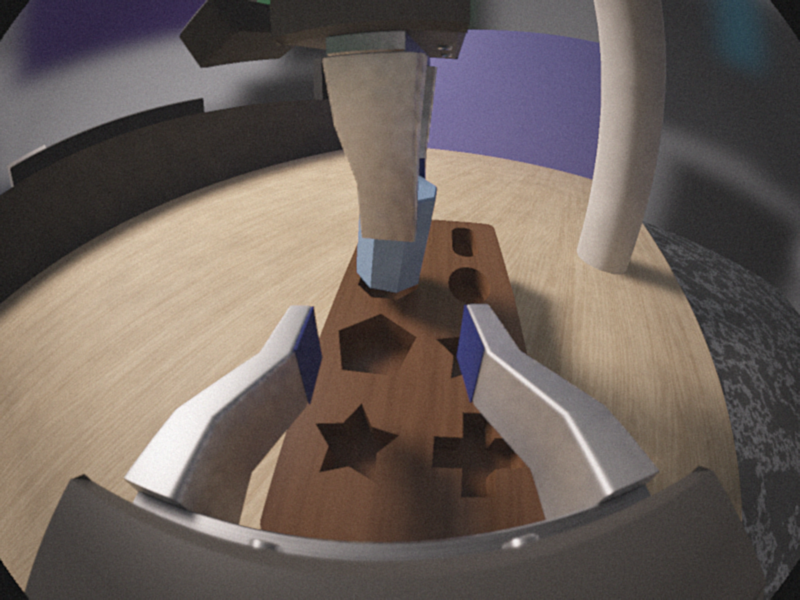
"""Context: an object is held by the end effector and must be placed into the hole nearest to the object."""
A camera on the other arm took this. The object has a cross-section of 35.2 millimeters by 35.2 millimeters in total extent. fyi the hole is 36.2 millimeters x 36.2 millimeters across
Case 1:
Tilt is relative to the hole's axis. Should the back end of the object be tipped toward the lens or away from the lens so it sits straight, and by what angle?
Away from the lens, 4°
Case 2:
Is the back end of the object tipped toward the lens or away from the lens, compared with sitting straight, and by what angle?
Toward the lens, 4°
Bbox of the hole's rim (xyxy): [358, 261, 418, 299]
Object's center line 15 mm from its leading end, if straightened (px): (388, 249)
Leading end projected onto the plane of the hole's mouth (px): (389, 284)
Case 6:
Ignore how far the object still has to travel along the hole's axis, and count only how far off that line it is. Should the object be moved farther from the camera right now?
Yes
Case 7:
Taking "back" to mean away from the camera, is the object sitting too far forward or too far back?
too far forward
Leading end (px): (389, 271)
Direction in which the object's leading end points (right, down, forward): [-0.12, 0.69, 0.71]
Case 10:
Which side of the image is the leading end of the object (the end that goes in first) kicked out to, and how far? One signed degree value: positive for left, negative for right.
7°
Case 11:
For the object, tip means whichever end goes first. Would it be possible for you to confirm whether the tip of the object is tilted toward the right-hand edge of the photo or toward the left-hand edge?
It is tilted toward the left-hand edge.
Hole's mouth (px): (388, 278)
